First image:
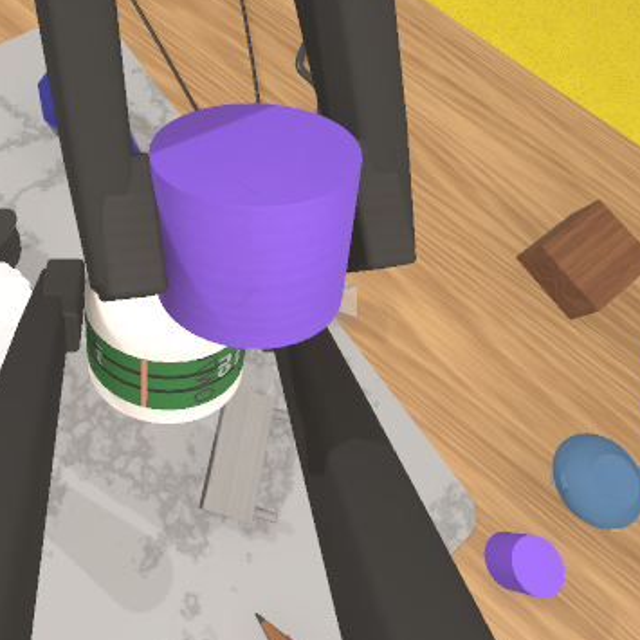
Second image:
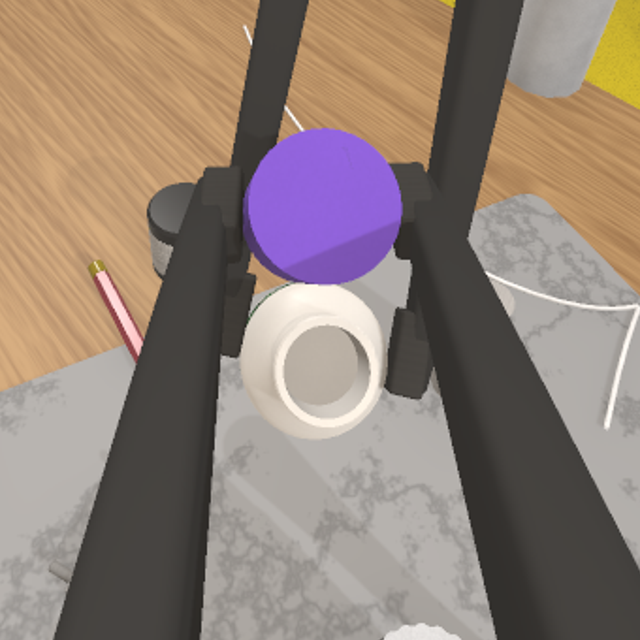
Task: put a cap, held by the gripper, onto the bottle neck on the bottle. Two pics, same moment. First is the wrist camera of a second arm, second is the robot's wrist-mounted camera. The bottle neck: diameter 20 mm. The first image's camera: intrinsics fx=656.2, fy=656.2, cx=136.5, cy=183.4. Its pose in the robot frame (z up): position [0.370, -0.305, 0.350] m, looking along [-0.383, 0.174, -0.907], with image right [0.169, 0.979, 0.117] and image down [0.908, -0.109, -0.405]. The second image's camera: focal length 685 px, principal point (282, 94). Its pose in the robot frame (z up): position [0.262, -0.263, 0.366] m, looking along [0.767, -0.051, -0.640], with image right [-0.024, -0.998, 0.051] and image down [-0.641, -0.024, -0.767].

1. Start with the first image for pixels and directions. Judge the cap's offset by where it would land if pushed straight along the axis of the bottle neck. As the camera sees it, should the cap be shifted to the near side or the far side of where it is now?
the far side
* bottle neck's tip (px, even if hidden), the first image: (170, 185)
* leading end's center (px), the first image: (247, 282)
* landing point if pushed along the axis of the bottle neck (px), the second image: (306, 216)
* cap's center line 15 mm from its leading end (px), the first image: (250, 193)
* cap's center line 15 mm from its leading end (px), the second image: (319, 208)
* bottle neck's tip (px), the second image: (327, 371)
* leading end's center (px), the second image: (306, 215)
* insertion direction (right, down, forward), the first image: [0.00, 0.85, 0.53]
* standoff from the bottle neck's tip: 1 mm
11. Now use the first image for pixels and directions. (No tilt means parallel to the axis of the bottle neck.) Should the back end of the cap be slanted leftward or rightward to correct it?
It should be slanted rightward.
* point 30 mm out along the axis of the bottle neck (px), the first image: (175, 19)
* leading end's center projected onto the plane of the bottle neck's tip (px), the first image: (246, 287)
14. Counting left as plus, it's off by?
-13 mm
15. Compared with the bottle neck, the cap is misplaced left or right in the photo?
Right
